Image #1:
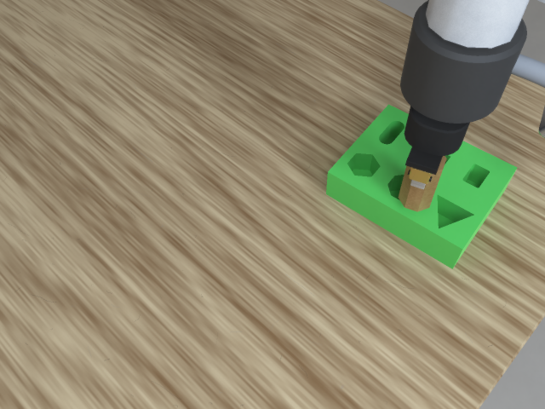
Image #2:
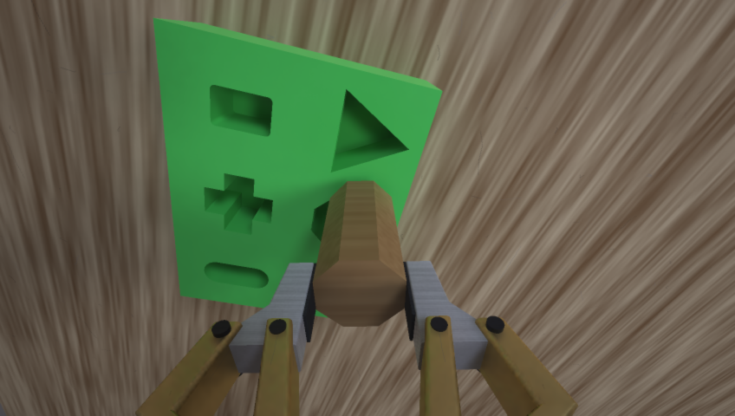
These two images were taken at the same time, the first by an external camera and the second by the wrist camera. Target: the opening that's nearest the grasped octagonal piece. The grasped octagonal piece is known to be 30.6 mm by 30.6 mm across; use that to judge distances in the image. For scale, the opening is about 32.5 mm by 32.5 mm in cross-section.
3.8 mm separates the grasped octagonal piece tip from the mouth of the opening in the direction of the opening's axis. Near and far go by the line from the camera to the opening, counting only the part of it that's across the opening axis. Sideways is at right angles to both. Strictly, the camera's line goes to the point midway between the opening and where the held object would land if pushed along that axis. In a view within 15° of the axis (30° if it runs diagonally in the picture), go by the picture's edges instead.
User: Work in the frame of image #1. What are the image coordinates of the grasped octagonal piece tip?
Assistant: (415, 197)
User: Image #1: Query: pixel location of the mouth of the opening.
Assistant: (405, 187)
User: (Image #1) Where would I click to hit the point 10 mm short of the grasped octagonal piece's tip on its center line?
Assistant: (417, 191)
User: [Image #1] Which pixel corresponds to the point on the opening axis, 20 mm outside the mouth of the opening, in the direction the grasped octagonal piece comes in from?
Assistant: (408, 175)
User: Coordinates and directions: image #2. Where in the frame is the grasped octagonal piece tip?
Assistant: (361, 208)
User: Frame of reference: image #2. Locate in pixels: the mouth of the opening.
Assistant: (342, 225)
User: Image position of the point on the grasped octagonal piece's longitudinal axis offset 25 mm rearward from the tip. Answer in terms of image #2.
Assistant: (360, 236)
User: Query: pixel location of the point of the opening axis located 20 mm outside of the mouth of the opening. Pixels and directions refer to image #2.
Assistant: (340, 247)
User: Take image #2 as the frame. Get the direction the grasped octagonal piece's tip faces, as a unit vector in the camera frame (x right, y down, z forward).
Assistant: [-0.01, -0.50, 0.87]
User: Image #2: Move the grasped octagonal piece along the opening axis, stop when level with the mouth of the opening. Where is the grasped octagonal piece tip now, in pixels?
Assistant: (361, 204)
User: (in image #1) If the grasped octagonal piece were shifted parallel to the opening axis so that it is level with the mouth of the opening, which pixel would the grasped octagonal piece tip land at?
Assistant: (414, 199)
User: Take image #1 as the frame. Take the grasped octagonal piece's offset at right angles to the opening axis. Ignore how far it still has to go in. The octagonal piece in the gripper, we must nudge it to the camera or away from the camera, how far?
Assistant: Away from the camera, 11.0 mm.
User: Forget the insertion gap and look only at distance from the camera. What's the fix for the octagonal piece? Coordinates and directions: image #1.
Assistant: Move it away from the camera.
